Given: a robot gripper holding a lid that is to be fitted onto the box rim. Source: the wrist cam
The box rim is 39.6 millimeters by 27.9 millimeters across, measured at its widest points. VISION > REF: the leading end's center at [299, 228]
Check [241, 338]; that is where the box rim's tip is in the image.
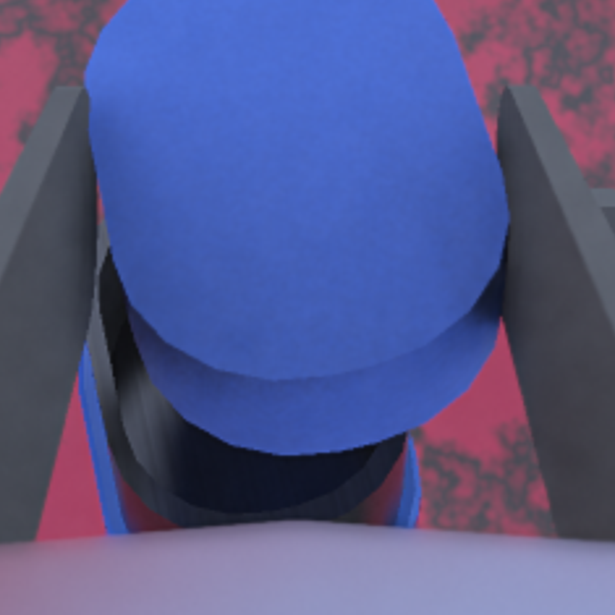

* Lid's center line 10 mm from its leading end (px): [292, 163]
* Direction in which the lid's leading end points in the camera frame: [0.06, 0.59, 0.80]
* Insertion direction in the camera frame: [0.00, 0.59, 0.81]
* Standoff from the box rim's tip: 15 mm
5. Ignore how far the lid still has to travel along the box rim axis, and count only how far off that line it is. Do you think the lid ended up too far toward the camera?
No
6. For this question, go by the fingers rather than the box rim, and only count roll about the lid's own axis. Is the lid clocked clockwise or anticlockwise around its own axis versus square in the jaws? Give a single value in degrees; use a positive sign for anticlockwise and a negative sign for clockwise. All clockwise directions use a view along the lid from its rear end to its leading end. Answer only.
12
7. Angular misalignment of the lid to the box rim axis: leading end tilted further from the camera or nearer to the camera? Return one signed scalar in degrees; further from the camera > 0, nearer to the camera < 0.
0
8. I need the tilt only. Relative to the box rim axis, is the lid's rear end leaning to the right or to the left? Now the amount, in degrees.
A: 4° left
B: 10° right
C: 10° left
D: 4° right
A
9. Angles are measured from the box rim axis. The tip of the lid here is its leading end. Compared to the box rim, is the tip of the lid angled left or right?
Right.
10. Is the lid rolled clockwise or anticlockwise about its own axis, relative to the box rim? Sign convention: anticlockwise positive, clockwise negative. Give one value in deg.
-1
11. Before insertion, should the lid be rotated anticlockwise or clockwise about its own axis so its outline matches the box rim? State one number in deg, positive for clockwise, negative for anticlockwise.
-1
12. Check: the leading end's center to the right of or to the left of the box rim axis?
Right
